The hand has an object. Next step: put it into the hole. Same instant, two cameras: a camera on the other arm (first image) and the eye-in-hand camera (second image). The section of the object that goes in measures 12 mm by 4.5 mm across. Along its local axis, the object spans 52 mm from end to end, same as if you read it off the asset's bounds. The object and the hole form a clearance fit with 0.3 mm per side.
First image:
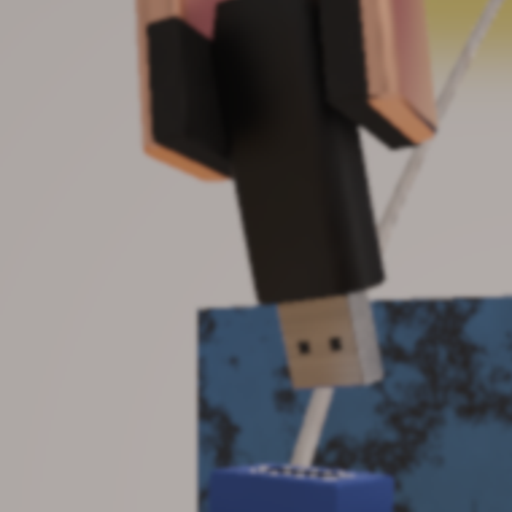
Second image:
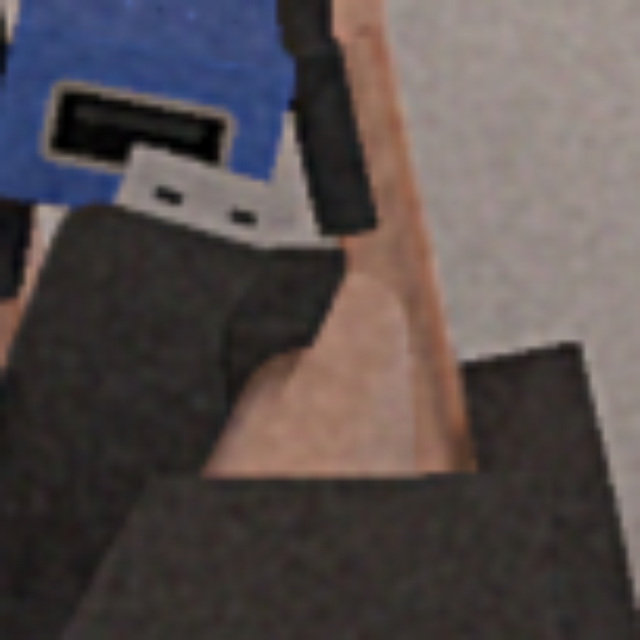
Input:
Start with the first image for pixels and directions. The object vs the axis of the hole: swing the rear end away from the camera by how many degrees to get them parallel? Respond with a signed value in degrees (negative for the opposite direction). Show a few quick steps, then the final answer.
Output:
If it were straight, the object would be seen about 88° from end-on
It's seen about 80° from end-on
Its rear end leans 88 - 80 = 8° nearer to the camera, so its leading end points further from the camera
=> 8
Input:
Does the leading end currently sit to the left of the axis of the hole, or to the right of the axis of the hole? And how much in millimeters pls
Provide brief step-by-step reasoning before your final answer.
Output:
Leading end at x=338, y=383, hole at x=301, y=472
Gap along the axis ≈ 12.2 mm
Pushed straight in, it lands at x=334, y=475
Its miss has a component of 33.6 px to the right
Scale that way ≈ 7.45 px/mm
Offset = 33.6 / 7.45 = 4.5 mm
=> 4.5 mm right
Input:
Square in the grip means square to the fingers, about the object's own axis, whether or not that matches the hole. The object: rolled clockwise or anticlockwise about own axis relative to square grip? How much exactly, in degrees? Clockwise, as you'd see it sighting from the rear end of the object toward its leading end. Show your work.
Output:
Across its leading end, its midline runs from x=303, y=386 to x=374, y=381
Square in the fingers, that would run from x=296, y=390 to x=381, y=377
So it's rolled about 20° clockwise
=> 20° clockwise
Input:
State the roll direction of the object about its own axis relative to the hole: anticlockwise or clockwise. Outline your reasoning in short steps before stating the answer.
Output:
Across its leading end, its midline runs from x=303, y=386 to x=374, y=381
Matched to the hole, that would run from x=302, y=387 to x=376, y=380
So it's rolled about 4° clockwise
=> clockwise
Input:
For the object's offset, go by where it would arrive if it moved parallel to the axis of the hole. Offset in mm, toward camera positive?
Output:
2.8 mm
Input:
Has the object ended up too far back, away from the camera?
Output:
No
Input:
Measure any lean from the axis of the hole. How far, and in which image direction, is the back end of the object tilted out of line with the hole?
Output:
14° to the left
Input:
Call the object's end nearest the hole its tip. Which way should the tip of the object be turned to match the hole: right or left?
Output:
Left
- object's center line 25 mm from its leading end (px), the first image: x=302, y=196
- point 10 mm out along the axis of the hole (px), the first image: x=304, y=398
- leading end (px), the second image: x=210, y=193
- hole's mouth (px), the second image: x=137, y=135
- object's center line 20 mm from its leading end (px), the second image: x=163, y=346
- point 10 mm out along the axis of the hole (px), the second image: x=135, y=173
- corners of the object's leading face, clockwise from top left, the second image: x=135, y=141, x=300, y=191, x=284, y=243, x=121, y=195
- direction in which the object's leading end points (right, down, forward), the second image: [-0.04, -0.50, 0.87]
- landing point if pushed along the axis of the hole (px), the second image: x=208, y=145
